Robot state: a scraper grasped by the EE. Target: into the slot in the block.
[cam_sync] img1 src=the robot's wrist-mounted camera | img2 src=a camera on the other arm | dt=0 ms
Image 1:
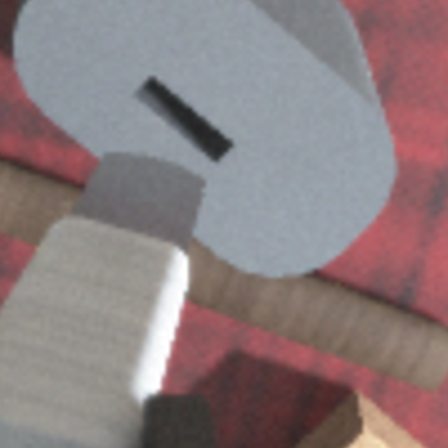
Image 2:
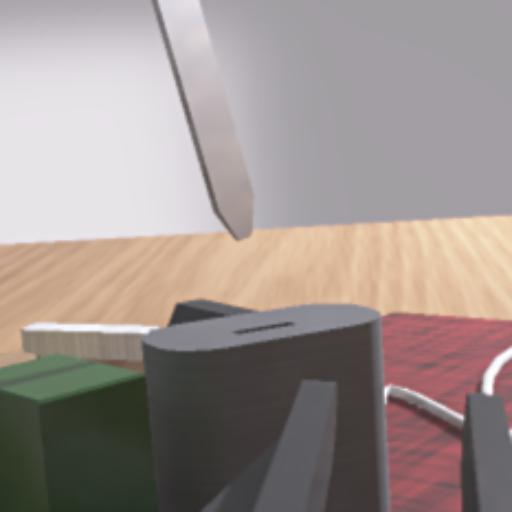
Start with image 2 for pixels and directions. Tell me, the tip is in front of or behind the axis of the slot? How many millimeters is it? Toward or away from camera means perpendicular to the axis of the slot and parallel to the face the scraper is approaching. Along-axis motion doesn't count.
In front, 3 mm

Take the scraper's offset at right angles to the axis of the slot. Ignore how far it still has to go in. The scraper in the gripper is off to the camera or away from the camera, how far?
To the camera, 3 mm.

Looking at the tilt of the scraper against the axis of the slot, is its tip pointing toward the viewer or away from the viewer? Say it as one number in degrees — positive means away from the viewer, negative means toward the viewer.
0.0

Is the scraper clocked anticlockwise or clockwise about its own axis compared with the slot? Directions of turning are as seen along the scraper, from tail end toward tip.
Anticlockwise

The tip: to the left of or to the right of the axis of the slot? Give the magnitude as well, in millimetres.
Left, 3 mm

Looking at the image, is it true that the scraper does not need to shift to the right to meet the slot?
No

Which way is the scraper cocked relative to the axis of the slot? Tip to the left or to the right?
Right

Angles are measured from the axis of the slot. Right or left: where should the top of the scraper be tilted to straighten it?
right

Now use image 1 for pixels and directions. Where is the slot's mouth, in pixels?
(184, 119)

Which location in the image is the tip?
(159, 162)

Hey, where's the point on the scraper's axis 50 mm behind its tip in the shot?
(124, 245)

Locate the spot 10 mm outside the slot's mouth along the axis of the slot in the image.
(186, 145)

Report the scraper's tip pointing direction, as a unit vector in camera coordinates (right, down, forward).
[0.20, -0.23, 0.95]

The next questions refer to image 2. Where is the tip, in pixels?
(244, 239)

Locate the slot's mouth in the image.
(264, 328)

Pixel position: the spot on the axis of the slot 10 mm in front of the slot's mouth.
(261, 284)

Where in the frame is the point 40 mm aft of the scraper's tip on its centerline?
(192, 58)

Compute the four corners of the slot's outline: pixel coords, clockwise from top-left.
(231, 331), (289, 321), (297, 324), (238, 334)

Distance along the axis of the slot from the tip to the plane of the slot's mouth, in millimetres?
21 mm

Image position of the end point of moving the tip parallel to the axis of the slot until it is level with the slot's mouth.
(250, 331)

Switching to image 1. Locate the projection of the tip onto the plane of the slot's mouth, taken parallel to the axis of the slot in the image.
(157, 106)
